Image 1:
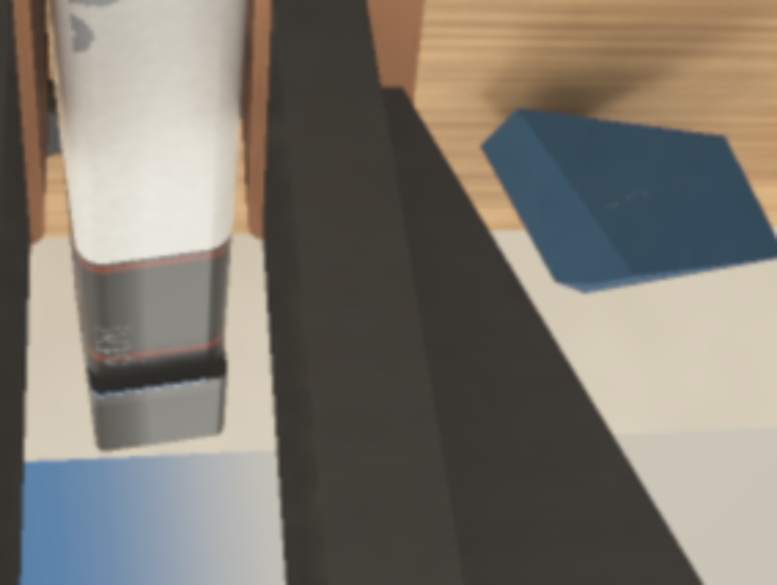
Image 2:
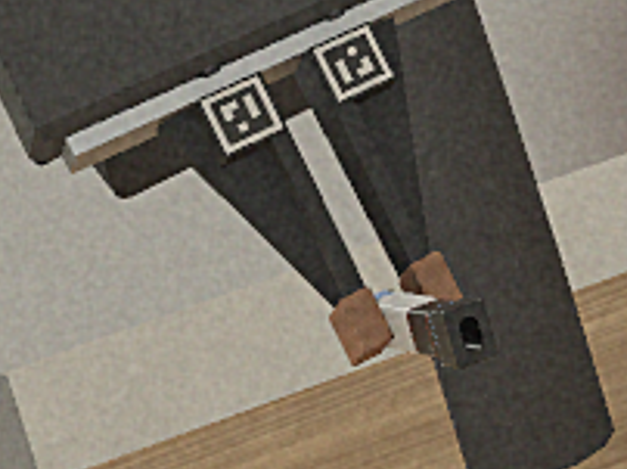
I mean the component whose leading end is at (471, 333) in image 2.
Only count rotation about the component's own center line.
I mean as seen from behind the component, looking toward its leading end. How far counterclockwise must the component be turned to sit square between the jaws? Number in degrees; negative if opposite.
-7

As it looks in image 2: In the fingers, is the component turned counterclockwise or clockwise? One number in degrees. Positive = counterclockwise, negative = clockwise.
-7

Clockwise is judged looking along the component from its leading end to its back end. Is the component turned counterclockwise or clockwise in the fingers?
clockwise

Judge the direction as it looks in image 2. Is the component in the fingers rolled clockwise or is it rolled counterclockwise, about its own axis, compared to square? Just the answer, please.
clockwise
